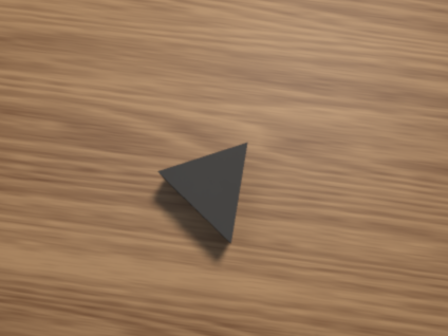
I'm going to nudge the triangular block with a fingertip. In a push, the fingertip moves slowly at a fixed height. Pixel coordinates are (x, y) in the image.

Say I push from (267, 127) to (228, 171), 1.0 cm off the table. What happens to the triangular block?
It slides along with almost no turn.
